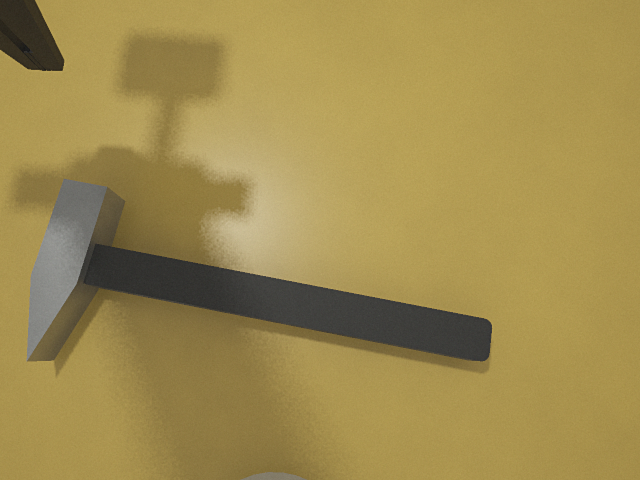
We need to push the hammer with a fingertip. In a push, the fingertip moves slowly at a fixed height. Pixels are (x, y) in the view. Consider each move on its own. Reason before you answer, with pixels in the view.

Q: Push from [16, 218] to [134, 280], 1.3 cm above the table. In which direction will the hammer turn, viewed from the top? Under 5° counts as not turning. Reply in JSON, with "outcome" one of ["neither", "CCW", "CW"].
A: Center of mass: [102, 261]
Looking along the push, its line passes 0.1 cm right of the center of mass.
That leaves almost no lever to turn it.
Answer: {"outcome": "neither"}

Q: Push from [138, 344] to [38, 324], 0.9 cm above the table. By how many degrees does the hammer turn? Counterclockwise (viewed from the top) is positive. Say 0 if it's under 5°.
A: Center of mass: [102, 261]
Looking along the push, its line passes 4.2 cm left of the center of mass.
Pushing on the left turns it clockwise.
Answer: -23

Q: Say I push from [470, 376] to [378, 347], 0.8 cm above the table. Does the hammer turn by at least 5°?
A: Center of mass: [102, 261]
Looking along the push, its line passes 0.1 cm right of the center of mass.
That leaves almost no lever to turn it.
Answer: No

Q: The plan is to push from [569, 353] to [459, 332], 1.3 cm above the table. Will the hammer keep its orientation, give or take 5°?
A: Center of mass: [102, 261]
Looking along the push, its line passes 0.1 cm left of the center of mass.
That leaves almost no lever to turn it.
Answer: Yes
